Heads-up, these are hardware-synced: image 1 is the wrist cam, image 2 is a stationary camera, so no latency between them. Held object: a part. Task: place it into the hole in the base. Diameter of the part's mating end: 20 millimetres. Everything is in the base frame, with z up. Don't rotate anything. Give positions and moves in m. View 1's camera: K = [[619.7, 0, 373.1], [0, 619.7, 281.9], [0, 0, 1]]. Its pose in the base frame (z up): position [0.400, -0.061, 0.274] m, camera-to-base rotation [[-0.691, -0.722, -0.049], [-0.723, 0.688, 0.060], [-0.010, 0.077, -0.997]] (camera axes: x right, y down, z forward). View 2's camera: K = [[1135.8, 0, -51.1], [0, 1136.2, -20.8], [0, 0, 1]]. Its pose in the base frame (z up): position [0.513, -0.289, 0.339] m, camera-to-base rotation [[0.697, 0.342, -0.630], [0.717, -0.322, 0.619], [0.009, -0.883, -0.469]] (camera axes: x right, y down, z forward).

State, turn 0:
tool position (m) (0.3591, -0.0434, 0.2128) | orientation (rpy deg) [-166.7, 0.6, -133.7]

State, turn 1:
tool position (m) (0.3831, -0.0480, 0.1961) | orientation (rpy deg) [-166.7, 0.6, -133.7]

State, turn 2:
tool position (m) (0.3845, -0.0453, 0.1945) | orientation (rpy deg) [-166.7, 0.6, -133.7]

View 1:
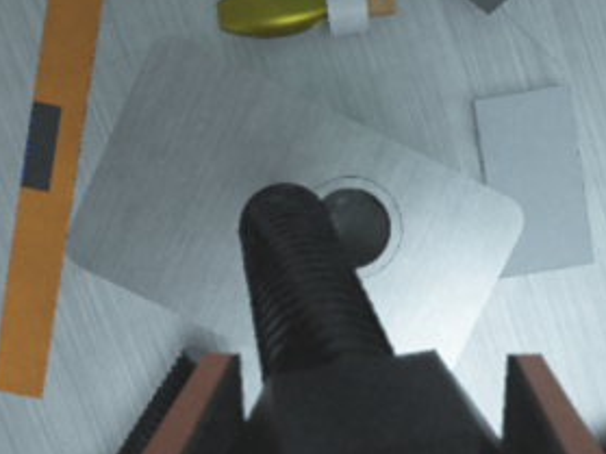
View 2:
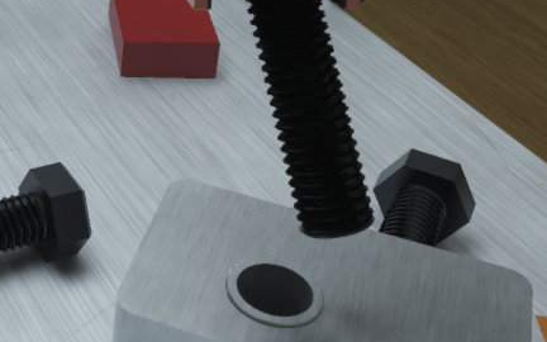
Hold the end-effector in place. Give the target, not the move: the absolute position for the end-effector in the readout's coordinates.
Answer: (0.3845, -0.0453, 0.1945)

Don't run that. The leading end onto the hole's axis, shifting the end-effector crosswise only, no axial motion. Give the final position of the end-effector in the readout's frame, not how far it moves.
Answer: (0.3747, -0.0544, 0.1945)
